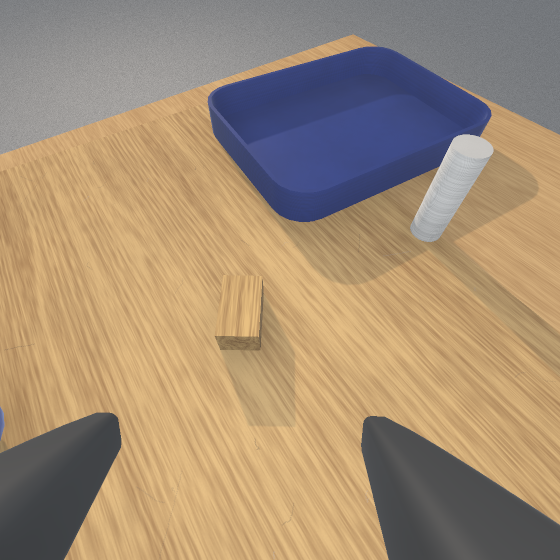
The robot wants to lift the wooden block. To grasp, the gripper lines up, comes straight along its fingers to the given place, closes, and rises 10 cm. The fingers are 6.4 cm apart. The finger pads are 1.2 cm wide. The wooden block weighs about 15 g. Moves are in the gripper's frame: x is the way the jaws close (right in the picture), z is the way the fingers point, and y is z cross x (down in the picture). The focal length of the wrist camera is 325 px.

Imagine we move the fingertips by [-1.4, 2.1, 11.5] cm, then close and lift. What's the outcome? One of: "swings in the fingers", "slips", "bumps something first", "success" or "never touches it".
success
